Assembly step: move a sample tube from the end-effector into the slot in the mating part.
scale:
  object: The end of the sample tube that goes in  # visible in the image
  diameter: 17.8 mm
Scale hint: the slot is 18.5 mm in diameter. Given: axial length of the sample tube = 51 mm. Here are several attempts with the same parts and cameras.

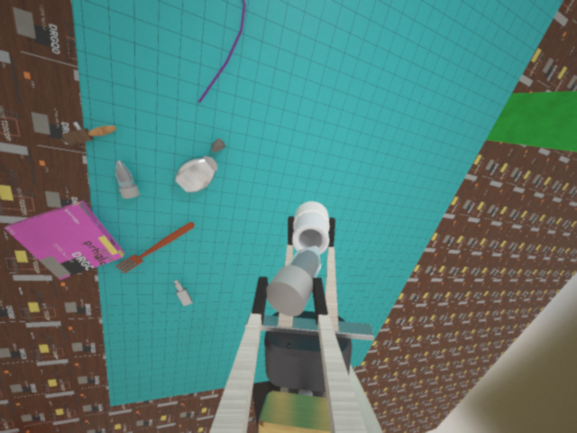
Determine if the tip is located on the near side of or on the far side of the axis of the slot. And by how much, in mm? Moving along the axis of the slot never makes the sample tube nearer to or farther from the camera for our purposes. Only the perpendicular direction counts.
Near side, 1.6 mm
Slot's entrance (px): [310, 241]
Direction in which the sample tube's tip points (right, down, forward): [0.41, -0.38, 0.83]
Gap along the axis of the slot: 12.3 mm

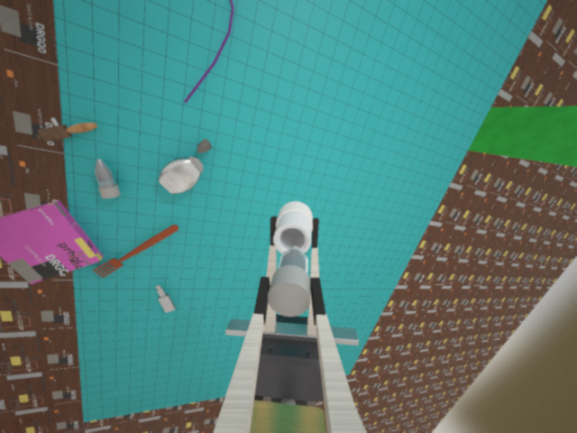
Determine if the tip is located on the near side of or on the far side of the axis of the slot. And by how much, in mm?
Far side, 3.0 mm
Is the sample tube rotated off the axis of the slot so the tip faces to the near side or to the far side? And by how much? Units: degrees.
Far side, 0.6°
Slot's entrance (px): [292, 240]
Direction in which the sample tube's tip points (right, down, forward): [0.10, -0.37, 0.92]
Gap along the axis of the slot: 5.0 mm
